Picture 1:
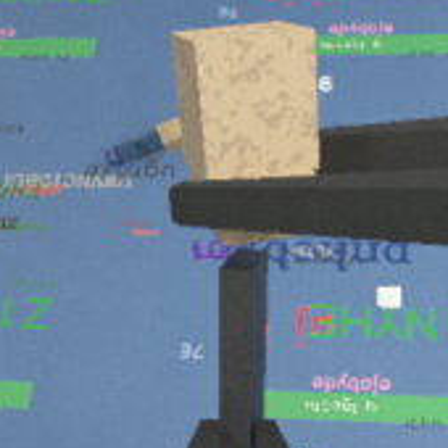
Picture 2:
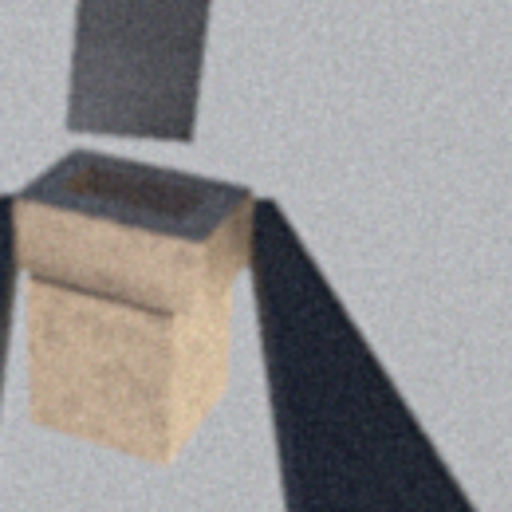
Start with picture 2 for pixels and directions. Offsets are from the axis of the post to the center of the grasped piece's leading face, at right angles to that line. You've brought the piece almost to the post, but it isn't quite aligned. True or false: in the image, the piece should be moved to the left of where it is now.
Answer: True
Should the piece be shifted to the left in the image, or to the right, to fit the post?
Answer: It should be shifted to the left.
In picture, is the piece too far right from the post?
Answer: Yes
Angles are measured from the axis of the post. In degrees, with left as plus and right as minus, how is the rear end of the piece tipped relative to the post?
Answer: -5°
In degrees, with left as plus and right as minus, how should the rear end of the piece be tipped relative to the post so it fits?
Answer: +5°
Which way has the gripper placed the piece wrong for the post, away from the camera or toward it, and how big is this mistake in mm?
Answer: Toward the camera, 2 mm.
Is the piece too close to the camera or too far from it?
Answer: Too close
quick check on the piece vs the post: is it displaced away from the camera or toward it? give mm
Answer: toward the camera, 2 mm
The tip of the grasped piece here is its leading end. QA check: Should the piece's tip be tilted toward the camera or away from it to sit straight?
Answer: The tip should be tilted 4° away from the camera.
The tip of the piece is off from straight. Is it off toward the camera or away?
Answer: toward
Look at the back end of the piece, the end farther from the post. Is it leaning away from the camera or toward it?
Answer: Away
